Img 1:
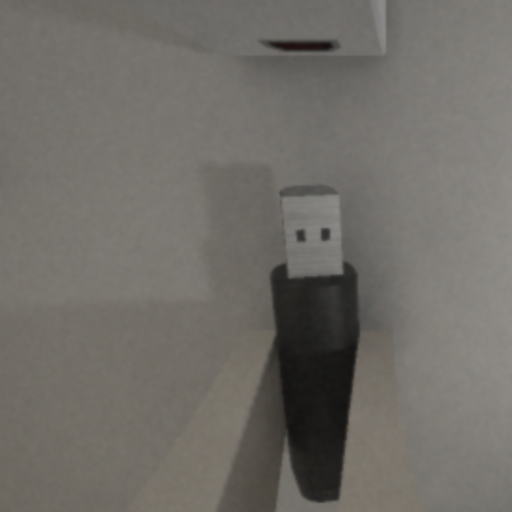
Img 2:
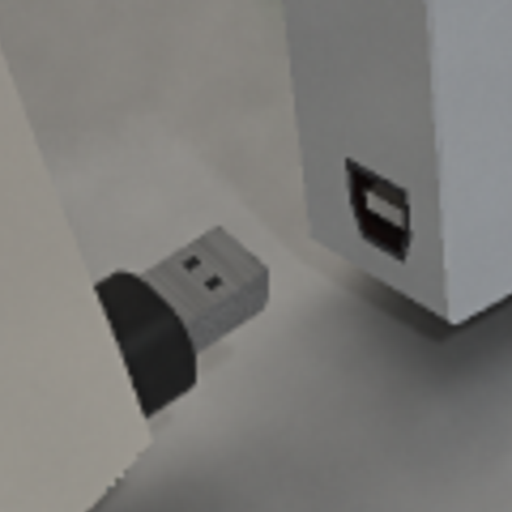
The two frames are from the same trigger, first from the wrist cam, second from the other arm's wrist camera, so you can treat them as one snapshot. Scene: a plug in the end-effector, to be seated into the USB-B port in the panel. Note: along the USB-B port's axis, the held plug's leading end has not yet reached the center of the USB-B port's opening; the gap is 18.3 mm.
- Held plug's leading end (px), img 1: [307, 189]
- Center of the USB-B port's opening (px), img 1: [302, 45]
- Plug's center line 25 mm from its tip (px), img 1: [319, 347]
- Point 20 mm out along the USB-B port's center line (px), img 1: [311, 200]
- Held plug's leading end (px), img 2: [246, 270]
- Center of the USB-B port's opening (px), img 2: [379, 212]
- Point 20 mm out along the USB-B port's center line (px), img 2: [236, 288]
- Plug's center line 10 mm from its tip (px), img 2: [173, 318]
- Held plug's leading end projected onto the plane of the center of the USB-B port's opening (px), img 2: [377, 201]
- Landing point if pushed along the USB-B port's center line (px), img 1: [299, 44]

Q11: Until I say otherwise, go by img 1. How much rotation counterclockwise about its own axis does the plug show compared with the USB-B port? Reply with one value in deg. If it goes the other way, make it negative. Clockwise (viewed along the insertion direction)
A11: -14

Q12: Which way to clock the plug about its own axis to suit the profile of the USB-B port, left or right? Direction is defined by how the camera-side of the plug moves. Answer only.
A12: Left

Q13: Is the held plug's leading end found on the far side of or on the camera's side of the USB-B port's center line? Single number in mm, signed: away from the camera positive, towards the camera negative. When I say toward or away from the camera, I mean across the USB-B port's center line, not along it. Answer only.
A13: -1

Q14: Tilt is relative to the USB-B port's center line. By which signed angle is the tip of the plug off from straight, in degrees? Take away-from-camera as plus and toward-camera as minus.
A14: -6°

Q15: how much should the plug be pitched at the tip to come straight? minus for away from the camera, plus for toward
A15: -6°

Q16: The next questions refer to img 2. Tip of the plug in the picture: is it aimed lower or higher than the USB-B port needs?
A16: higher

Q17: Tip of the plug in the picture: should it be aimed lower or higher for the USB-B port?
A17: lower

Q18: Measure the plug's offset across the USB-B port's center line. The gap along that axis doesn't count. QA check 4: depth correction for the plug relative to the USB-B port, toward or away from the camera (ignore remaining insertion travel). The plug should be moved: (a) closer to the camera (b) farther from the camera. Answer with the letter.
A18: b

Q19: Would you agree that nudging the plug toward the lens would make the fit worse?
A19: Yes
